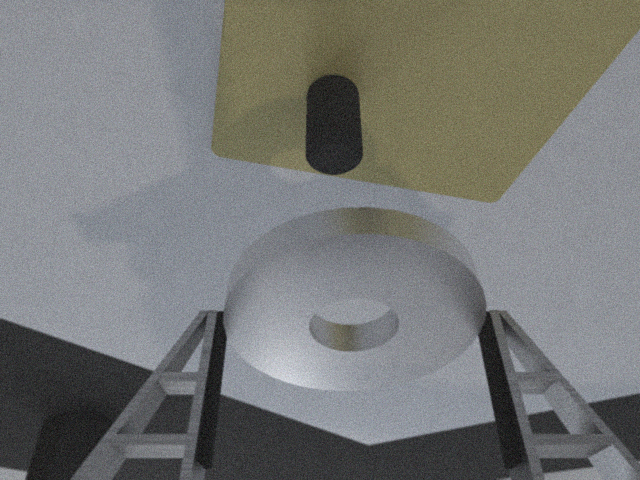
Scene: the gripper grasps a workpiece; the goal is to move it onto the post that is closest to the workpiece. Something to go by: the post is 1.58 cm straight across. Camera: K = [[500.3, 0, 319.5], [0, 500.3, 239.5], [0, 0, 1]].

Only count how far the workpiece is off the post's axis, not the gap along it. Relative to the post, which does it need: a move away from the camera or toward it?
away
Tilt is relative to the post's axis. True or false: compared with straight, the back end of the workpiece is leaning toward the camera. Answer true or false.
true
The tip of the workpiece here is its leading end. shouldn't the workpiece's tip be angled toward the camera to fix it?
yes
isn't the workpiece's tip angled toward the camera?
no
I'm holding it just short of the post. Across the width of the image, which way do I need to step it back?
To the left.
